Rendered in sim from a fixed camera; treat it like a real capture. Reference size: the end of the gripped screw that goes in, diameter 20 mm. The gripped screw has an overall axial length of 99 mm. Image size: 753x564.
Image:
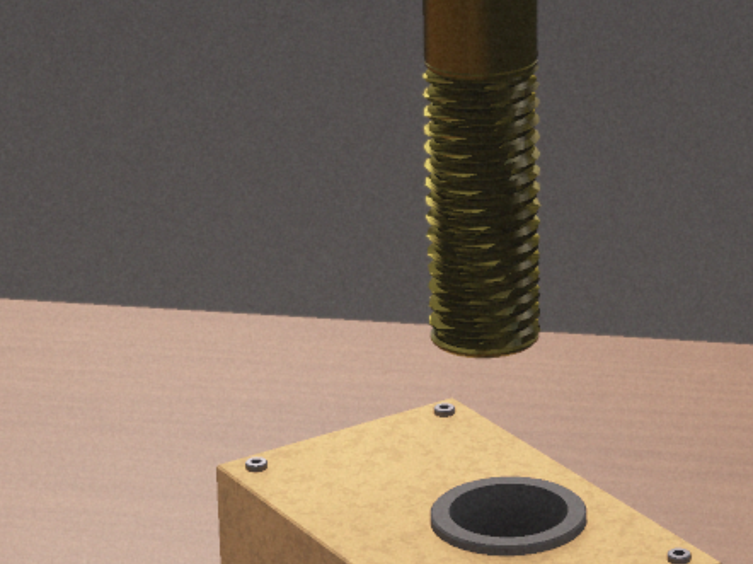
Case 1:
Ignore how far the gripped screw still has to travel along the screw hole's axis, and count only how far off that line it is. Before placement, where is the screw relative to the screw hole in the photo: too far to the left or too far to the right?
It's too far to the left.
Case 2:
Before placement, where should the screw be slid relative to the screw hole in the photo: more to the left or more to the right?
It should be slid more to the right.
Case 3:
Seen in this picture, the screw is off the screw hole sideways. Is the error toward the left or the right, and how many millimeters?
Toward the left, 3.8 mm
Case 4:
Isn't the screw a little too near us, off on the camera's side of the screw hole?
No
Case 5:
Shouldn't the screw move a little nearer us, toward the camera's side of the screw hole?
Yes
